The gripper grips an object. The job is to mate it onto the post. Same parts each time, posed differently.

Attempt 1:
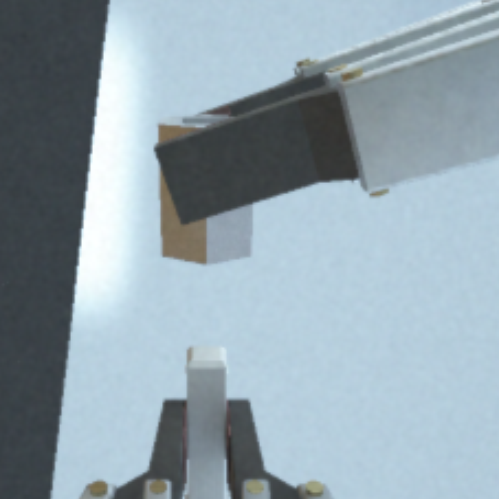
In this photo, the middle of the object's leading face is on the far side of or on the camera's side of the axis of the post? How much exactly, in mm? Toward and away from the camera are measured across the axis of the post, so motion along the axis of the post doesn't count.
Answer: 0.0 mm
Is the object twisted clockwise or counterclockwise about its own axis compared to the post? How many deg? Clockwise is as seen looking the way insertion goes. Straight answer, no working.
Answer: 0°
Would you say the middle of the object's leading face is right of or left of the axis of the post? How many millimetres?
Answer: 0.0 mm
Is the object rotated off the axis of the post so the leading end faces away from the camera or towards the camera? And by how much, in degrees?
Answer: 0°
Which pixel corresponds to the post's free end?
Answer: (206, 352)

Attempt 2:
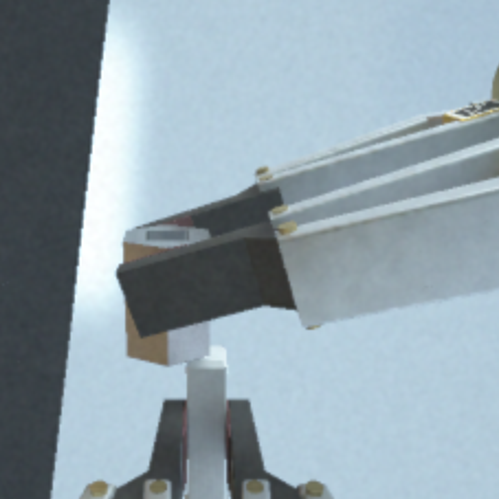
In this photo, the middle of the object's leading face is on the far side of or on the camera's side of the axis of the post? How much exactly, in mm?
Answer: 2.4 mm to the far side
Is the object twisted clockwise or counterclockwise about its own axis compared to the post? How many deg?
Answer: 3° counterclockwise
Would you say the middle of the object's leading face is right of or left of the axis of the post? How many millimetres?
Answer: 12.1 mm left
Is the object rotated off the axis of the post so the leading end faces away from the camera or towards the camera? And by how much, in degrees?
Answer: 4° towards
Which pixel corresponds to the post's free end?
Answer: (206, 352)
